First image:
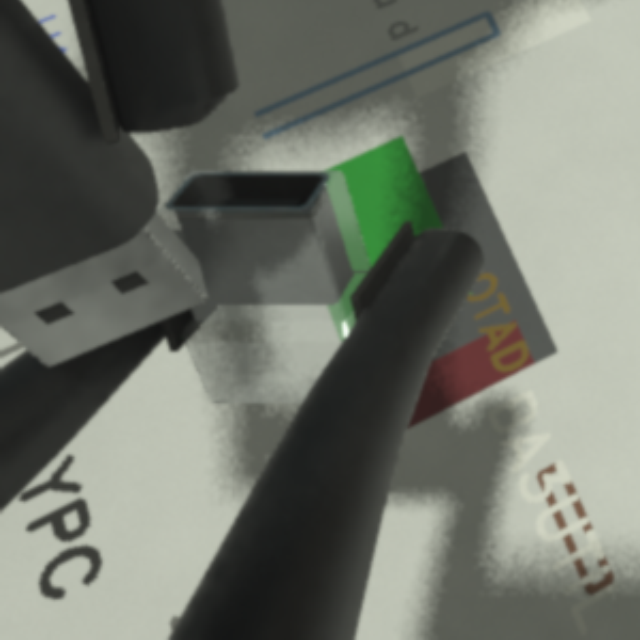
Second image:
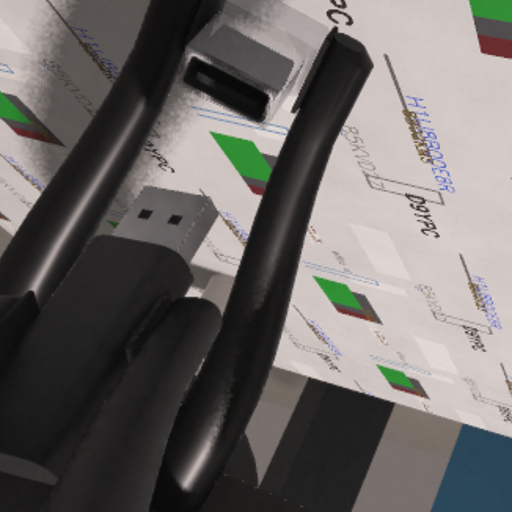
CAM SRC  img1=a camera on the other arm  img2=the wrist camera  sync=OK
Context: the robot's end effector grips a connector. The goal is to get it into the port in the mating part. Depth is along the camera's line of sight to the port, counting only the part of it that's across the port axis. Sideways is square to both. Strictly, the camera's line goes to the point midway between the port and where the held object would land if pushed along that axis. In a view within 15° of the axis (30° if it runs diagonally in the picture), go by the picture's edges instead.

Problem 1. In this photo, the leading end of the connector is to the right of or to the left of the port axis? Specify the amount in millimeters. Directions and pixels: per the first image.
Left, 12.0 mm

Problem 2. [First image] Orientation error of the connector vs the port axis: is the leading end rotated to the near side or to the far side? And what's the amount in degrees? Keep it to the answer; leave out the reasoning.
Far side, 15 deg

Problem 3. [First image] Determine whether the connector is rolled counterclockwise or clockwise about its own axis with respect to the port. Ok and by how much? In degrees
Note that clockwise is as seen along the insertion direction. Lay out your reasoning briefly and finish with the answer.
Across its leading end, its midline runs from (44, 347) to (204, 280)
Matched to the port, that would run from (50, 313) to (201, 313)
So it's rolled about 30° counterclockwise
So: Counterclockwise, 30 deg

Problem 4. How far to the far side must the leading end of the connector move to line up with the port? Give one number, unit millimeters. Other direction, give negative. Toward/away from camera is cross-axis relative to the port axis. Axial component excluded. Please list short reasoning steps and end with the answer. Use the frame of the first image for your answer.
The first image: leading end at (126, 313), port at (249, 191)
The second image: leading end at (182, 199), port at (226, 88)
Let g be the gap along the axis, d the offset away from the first image's camera, and s the offset to the right in the first image
s ≈ -12.0 mm
In the first image it looks -6.5 mm out along the axis: 0.86 g + 0.51 d + 0.03 s = -6.5
In the second image it looks 18.4 mm out along the axis: 0.58 g - 0.53 d - 0.62 s = 18.4
Solving: g = 3.1 mm, d = -17.3 mm
So: 17.3

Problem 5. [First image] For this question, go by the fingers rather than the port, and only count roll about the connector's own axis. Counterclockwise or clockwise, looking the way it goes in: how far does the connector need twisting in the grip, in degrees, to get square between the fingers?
clockwise, 3 degrees

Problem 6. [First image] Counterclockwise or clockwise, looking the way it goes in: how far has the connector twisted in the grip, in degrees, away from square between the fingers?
counterclockwise, 3 degrees

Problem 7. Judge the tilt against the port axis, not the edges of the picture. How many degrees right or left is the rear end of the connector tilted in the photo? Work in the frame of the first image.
11° left.

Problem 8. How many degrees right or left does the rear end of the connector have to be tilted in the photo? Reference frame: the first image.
11° right.
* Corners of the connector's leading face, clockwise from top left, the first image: (41, 325), (199, 260), (209, 301), (47, 369)
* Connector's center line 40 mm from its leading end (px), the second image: (40, 419)
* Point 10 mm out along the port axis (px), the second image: (200, 120)
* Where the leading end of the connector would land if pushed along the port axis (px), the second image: (190, 188)
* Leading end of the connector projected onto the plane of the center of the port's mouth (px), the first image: (139, 342)
